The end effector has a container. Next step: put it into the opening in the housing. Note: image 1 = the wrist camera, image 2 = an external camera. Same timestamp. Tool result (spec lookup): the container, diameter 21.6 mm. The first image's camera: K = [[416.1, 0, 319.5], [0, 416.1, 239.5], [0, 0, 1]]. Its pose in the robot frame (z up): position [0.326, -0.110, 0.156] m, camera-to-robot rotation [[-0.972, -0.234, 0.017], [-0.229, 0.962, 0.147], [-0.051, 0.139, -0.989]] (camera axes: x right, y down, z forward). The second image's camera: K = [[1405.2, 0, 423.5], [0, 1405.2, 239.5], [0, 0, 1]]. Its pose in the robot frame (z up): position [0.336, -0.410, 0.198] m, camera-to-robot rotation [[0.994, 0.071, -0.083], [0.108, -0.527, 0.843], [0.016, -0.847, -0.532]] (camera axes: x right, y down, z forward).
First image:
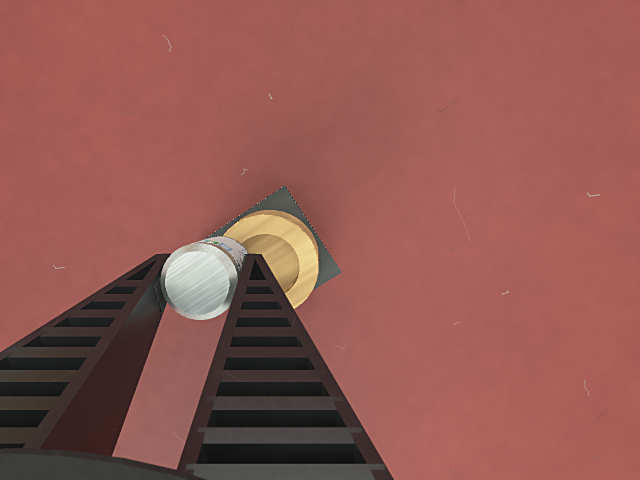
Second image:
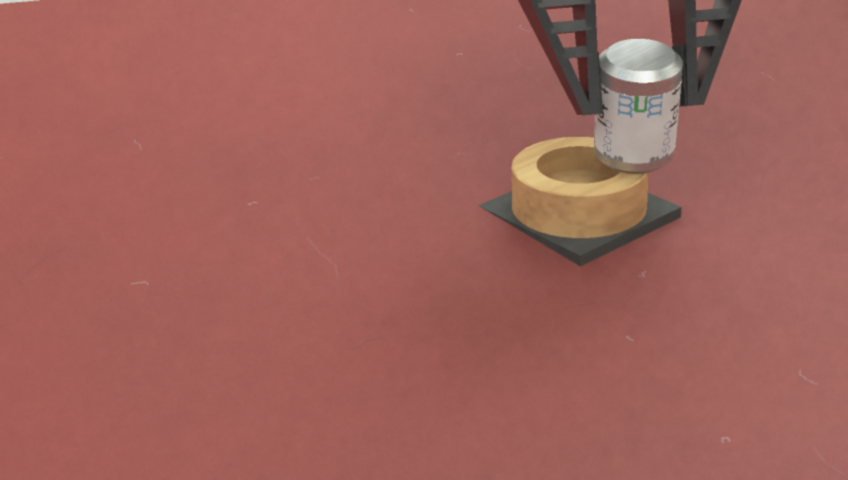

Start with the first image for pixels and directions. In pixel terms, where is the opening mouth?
(266, 266)

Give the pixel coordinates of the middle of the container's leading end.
(223, 266)

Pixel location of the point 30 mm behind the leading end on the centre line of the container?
(198, 282)

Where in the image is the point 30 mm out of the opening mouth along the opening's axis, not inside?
(251, 295)

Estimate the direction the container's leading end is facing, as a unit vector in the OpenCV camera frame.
[0.00, -0.08, 1.00]

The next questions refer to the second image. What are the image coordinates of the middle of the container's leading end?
(633, 156)

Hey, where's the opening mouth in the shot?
(579, 164)

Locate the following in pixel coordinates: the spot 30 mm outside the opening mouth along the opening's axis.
(581, 59)

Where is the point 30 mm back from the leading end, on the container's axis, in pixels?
(640, 57)

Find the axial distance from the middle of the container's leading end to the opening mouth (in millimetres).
1.3 mm

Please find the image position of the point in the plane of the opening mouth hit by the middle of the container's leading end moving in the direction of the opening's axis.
(633, 160)

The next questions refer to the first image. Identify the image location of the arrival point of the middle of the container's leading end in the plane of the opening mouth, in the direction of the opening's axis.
(224, 265)

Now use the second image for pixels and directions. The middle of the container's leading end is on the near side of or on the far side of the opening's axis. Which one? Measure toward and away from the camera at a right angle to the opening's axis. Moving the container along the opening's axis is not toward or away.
Far side

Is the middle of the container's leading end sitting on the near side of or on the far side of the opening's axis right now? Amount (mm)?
Far side, 3.2 mm

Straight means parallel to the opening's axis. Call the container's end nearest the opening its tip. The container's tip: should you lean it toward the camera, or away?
toward

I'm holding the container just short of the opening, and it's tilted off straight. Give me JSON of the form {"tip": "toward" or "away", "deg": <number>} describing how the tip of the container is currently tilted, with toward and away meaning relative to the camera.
{"tip": "away", "deg": 7}

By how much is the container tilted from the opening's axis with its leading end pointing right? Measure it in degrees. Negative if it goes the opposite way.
-1

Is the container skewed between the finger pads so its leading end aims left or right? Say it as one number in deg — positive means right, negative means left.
0

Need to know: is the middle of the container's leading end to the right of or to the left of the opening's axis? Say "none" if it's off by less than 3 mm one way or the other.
Right

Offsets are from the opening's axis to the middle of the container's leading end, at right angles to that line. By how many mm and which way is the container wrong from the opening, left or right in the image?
14.3 mm right

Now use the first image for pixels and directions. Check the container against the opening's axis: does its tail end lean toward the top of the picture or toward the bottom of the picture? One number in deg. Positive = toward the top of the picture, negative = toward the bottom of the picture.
7

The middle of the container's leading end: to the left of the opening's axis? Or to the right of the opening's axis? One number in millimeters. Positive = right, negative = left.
-14.7

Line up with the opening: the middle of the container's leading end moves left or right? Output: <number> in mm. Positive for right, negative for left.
14.7
